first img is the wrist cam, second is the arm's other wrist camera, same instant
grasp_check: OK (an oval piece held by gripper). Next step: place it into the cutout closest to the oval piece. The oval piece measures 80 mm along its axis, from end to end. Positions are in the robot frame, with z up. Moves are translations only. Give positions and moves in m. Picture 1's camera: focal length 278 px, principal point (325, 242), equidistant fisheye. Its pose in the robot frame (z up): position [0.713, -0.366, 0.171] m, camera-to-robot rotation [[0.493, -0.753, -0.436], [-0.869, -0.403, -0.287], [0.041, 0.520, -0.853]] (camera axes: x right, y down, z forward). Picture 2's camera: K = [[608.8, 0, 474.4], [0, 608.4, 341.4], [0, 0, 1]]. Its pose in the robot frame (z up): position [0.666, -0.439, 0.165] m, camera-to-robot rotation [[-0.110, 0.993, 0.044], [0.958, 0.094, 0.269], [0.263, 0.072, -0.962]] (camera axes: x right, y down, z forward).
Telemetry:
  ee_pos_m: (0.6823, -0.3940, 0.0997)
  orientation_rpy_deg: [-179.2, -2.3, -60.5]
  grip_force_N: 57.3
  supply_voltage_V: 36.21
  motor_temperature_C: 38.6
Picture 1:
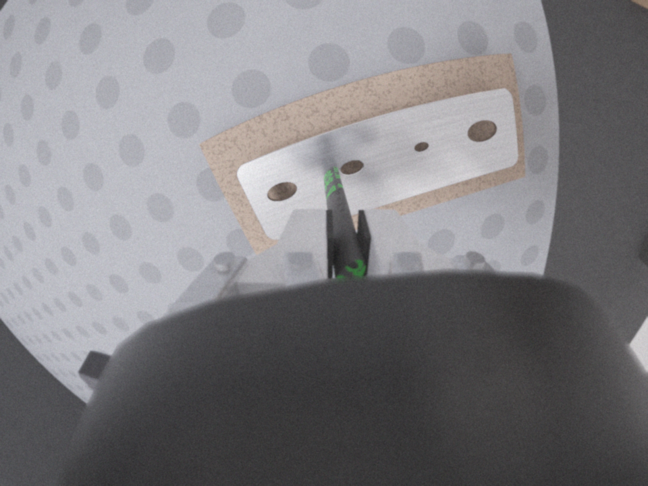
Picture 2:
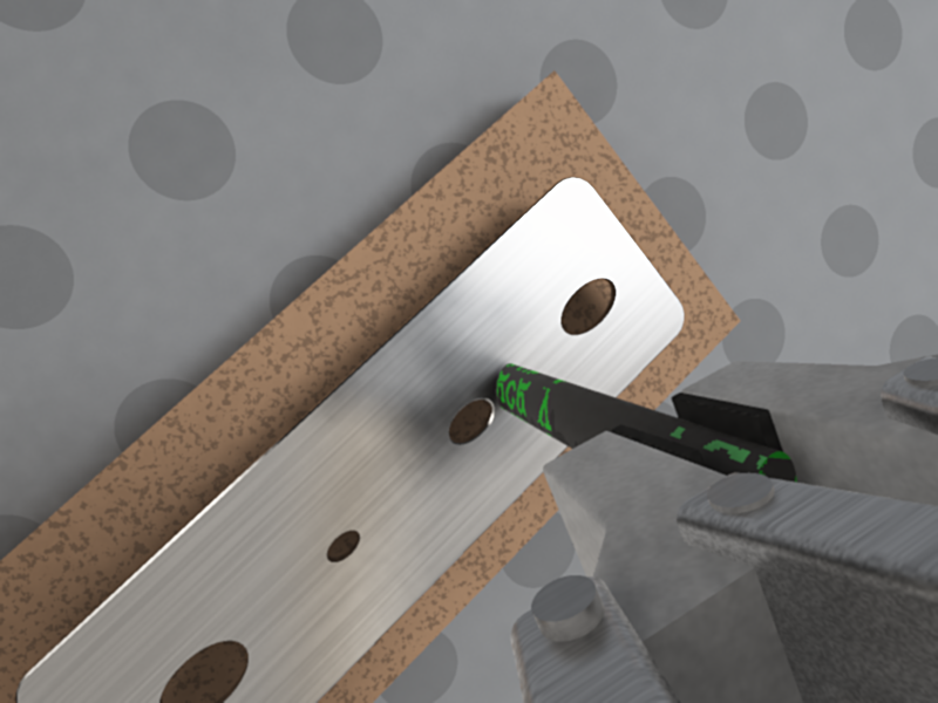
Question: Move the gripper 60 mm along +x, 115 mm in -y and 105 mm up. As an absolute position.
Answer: (0.7423, -0.5090, 0.2047)

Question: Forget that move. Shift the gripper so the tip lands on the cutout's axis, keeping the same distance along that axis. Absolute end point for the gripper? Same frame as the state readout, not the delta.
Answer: (0.6908, -0.4013, 0.0997)
